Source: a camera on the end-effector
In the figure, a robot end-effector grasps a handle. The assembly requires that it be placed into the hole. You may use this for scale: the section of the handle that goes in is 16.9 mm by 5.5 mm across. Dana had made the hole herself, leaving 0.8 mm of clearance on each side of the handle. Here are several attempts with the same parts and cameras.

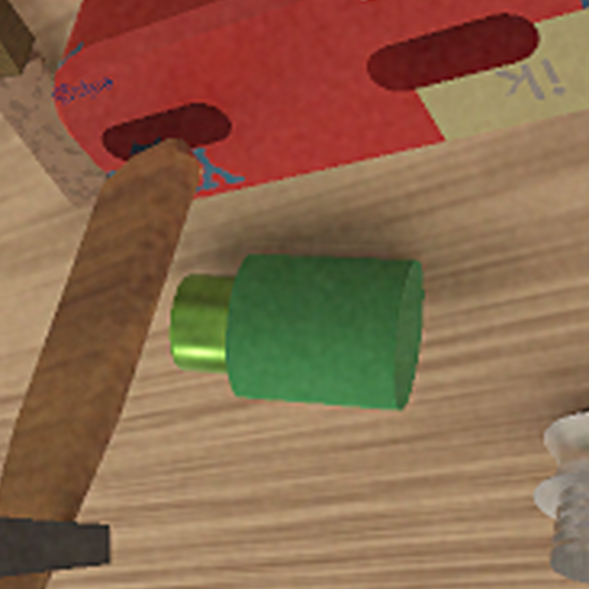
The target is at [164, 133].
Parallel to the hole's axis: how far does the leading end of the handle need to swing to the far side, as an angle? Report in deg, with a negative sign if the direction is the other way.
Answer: 1.4

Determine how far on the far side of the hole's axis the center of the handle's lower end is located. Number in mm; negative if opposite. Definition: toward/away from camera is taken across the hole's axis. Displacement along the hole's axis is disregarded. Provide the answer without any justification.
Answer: 3.3

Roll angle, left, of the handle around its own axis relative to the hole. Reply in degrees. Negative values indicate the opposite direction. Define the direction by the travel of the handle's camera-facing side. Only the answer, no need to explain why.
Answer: 12.9

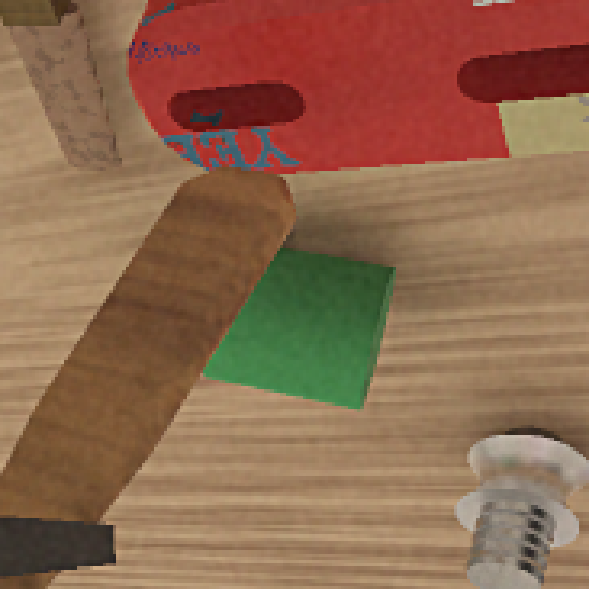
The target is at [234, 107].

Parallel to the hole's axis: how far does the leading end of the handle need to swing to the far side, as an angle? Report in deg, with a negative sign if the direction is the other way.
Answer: 6.5

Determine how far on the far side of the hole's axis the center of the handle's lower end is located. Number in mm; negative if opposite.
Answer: 0.4

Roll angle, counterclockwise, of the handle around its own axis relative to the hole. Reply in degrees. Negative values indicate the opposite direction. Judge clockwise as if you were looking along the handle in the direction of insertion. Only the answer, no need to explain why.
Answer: -1.2

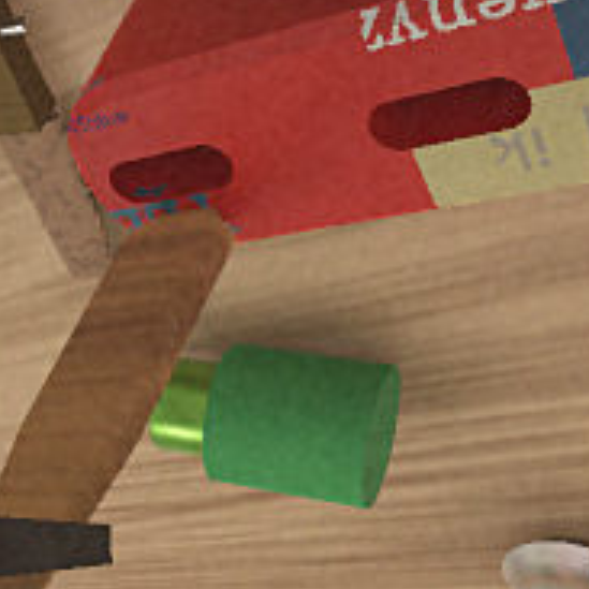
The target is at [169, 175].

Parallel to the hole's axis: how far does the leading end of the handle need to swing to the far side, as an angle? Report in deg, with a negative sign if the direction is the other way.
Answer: -1.8

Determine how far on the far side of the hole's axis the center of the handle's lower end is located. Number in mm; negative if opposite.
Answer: 5.8

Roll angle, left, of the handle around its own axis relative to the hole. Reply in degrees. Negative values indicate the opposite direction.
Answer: -1.0

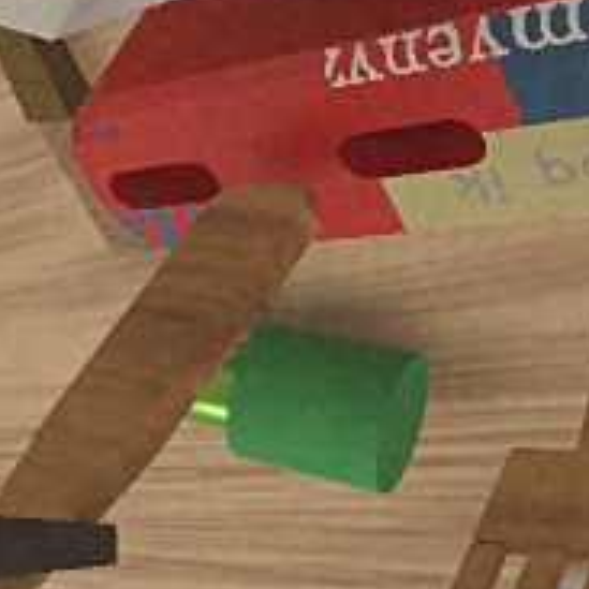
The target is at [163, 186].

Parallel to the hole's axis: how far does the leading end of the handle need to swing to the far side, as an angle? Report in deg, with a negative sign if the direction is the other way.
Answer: 7.7

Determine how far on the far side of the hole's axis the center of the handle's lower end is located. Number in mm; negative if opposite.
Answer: -16.3

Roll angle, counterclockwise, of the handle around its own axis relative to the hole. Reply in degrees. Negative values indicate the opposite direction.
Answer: -4.1

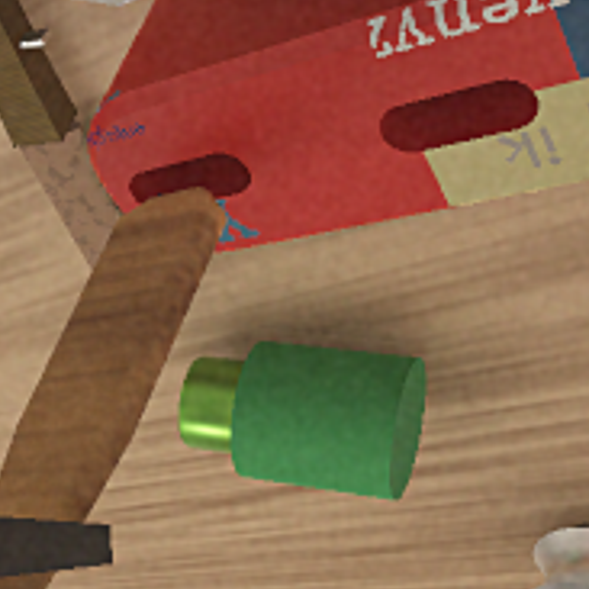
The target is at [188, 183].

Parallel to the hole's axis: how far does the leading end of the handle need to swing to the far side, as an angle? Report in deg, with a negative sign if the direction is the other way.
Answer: 0.0

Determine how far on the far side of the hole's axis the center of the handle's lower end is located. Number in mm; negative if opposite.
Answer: 0.0

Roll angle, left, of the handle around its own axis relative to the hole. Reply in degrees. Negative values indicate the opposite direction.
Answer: 0.0

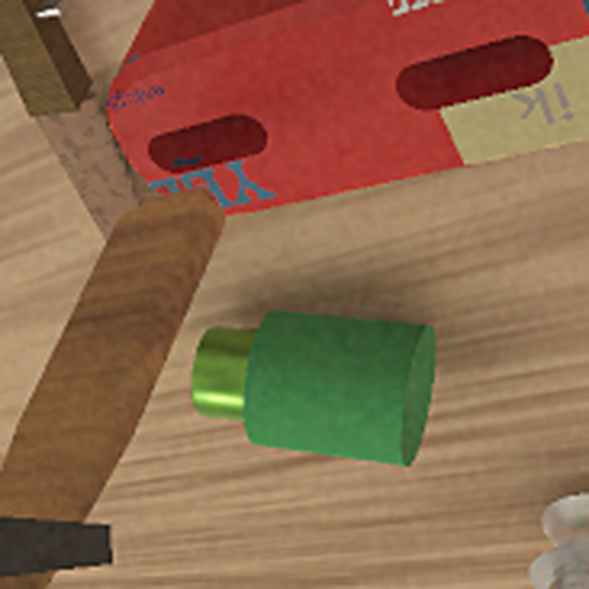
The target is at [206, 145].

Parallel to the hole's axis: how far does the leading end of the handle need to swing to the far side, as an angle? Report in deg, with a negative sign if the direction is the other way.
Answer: -0.2

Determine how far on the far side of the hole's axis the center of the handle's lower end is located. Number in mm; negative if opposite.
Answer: 0.1

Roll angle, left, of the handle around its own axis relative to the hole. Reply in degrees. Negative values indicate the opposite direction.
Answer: 0.0

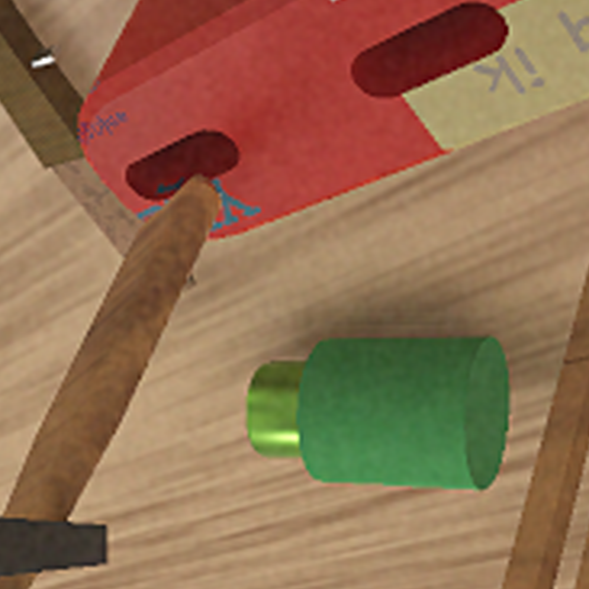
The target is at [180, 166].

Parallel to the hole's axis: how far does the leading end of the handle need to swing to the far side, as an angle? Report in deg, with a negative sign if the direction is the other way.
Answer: 0.8

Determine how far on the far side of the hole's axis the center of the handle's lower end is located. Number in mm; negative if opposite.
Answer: 2.1

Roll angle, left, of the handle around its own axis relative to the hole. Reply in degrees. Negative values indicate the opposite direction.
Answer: 16.2

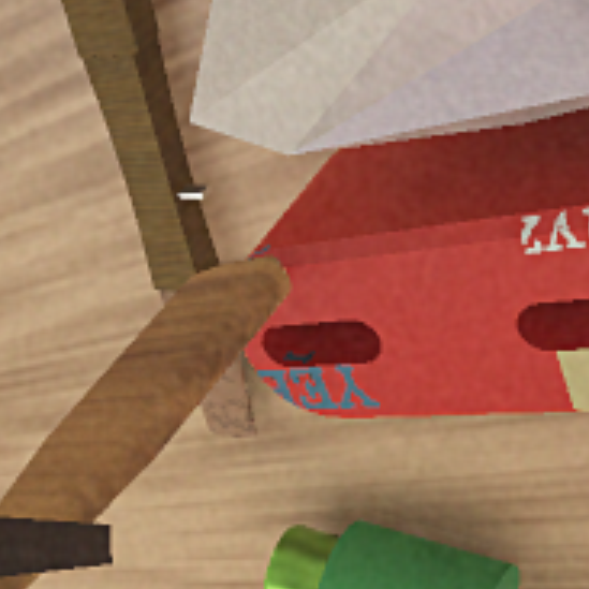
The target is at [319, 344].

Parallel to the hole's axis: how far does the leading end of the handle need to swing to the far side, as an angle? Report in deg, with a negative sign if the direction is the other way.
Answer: 0.0

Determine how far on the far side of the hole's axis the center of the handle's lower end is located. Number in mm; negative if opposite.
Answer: -3.6

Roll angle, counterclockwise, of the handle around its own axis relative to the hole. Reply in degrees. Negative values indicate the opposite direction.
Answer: 2.3
